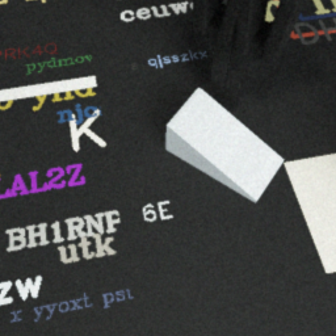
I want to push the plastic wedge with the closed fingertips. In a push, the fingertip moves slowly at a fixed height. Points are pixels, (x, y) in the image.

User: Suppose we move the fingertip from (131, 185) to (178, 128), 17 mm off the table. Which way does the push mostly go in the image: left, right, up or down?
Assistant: up

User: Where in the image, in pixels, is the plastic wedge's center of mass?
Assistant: (213, 141)

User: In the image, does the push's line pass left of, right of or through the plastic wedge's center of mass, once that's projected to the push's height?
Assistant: Left of it

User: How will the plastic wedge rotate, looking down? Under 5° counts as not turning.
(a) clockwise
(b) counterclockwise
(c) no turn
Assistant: a
